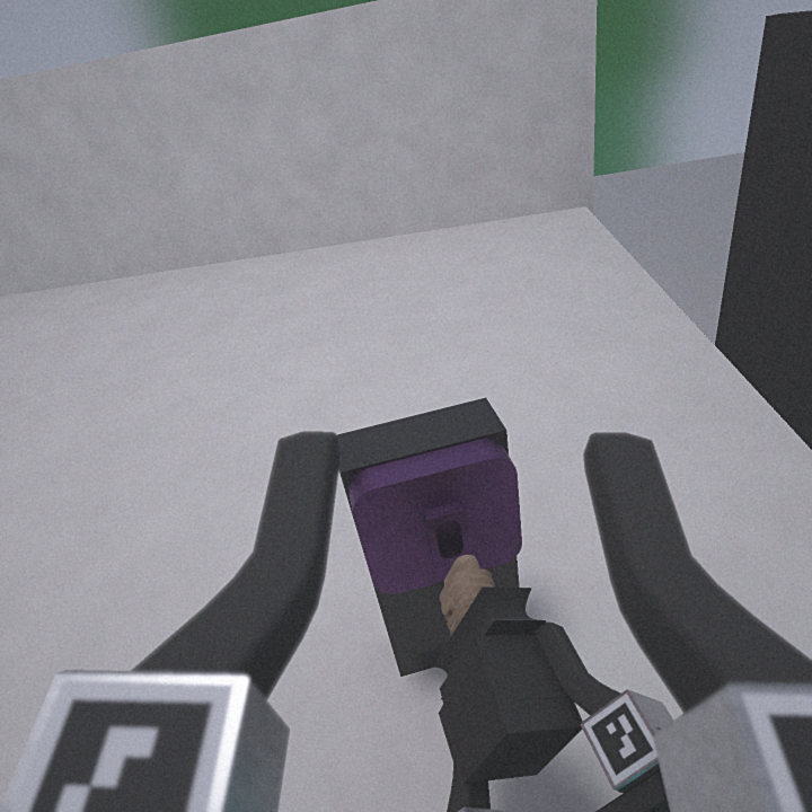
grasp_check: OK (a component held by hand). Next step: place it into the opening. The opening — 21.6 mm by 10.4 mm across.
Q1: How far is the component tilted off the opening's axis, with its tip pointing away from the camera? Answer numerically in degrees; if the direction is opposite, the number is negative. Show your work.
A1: Tip at (459, 570)
50 mm back along its center line: (503, 699)
If it were straight, that would be at (503, 690)
The difference has a component of 9.3 px farther from the camera
At about 1.69 px/mm, that's 9.3 / 1.69 = 5.5 mm
Its rear end leans asin(5.5 / 50) = 6° that way, so its tip points closer to the camera
Answer: -6
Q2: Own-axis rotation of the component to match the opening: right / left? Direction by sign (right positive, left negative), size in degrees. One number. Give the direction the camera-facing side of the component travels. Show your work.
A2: Across its tip, its midline runs from (449, 570) to (469, 570)
Matched to the opening, that would run from (449, 573) to (470, 567)
So it's rolled about 27° right
Answer: -27
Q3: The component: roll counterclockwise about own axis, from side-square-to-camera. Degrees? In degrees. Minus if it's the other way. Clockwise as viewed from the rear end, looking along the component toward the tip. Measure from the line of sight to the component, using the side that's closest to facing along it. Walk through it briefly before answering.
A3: Across its tip, its midline runs from (449, 570) to (469, 570)
Square to the camera, that would run from (449, 574) to (470, 566)
So it's rolled about 33° clockwise
Answer: -33
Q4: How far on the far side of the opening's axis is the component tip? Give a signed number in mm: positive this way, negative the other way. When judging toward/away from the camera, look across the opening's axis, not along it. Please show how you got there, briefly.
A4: Tip at (459, 570), opening at (449, 539)
Gap along the axis ≈ 11.8 mm
Pushed straight in, it lands at (451, 548)
Its miss has a component of 9.0 px farther from the camera
Scale that way ≈ 1.71 px/mm
Offset = 9.0 / 1.71 = 5.3 mm
Answer: 5.3
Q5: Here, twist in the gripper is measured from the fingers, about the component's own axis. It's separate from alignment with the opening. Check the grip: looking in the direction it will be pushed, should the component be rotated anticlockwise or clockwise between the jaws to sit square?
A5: It should be rotated clockwise between the jaws.
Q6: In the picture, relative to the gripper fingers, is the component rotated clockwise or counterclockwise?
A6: It's rotated counterclockwise.
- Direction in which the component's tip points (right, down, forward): [-0.21, -0.60, 0.78]
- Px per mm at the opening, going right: 2.5
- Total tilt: 6°
